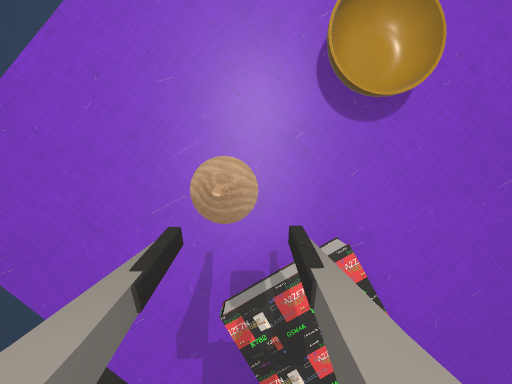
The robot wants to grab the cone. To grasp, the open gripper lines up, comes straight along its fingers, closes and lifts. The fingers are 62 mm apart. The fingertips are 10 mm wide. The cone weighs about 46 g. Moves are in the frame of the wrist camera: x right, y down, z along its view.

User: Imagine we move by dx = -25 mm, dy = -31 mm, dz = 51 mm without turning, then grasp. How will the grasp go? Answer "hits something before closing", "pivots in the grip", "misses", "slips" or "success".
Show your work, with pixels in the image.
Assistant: Open fingertips: (178, 186) and (249, 185)
Their height above the table: 50 mm
Way in: clear.
Between the pads: nothing. They close 7 mm short of it.
Answer: misses
